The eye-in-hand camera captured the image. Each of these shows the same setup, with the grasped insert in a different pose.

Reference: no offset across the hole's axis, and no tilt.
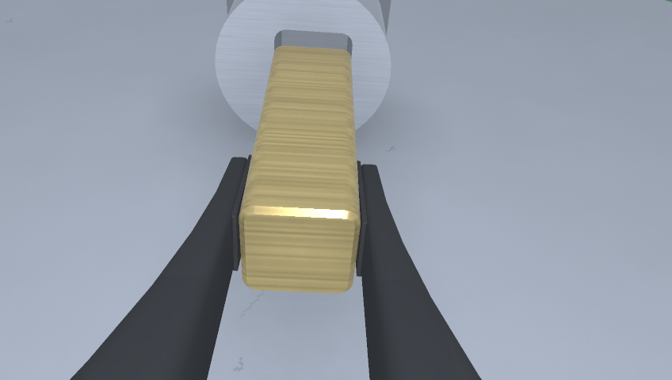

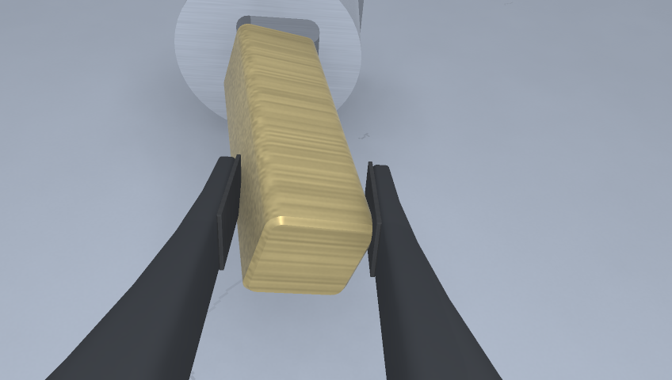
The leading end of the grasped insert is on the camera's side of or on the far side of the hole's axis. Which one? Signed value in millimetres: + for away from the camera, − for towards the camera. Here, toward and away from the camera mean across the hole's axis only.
0.8
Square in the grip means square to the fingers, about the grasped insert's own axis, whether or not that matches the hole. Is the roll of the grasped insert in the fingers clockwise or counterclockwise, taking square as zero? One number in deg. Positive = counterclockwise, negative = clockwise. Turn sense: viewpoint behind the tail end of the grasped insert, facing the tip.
-16
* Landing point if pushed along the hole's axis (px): [269, 55]

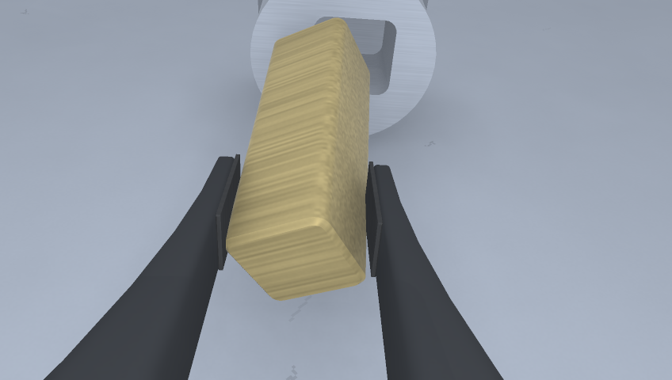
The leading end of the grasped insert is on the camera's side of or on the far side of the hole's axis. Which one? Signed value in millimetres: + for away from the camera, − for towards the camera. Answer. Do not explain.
-1.2
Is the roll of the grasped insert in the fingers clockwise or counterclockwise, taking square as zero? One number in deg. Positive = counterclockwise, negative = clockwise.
28
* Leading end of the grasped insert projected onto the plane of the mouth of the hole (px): [323, 54]

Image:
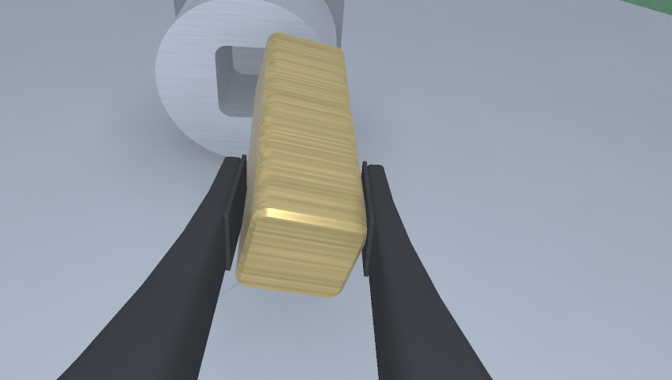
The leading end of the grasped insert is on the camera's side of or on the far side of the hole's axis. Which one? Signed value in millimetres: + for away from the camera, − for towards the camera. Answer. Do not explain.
-8.9
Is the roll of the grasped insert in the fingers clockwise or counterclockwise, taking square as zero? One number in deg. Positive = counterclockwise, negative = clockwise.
-13
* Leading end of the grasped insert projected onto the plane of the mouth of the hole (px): [299, 68]

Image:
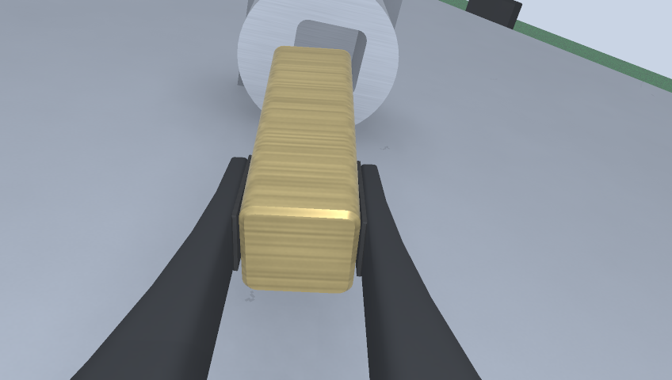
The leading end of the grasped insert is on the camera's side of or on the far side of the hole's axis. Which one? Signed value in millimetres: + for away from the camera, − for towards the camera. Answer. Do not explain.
-1.7
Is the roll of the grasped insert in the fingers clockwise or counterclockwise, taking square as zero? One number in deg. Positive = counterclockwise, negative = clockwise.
0
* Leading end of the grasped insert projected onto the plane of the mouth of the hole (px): [313, 54]
